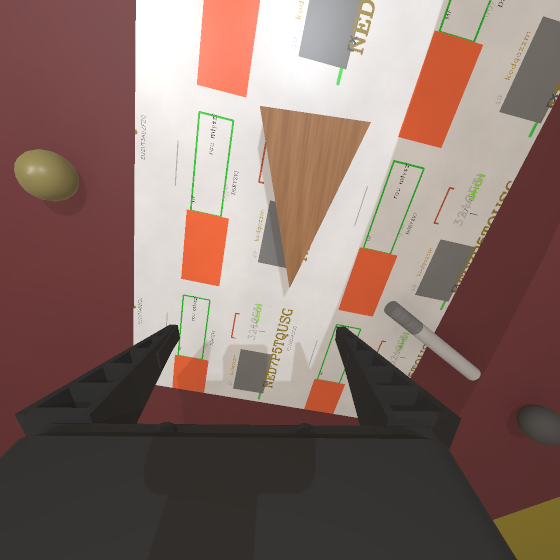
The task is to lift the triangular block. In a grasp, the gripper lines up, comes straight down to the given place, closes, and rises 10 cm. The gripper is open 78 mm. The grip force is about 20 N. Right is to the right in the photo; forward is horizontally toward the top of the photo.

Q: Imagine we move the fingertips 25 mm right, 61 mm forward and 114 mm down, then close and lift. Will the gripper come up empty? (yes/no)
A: no

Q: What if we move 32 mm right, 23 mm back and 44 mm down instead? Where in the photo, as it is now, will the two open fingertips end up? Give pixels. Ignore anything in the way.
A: (252, 323) and (365, 325)

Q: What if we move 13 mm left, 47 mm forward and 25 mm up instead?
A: (94, 255) and (325, 258)

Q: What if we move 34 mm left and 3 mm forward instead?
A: (109, 327) and (267, 328)

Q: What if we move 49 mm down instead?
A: (205, 290) and (321, 292)

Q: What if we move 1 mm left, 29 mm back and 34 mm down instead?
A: (202, 339) and (320, 340)

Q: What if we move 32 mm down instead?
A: (198, 302) and (325, 303)

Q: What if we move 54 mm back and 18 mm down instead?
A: (201, 388) and (323, 389)

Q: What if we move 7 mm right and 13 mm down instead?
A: (200, 318) and (343, 319)
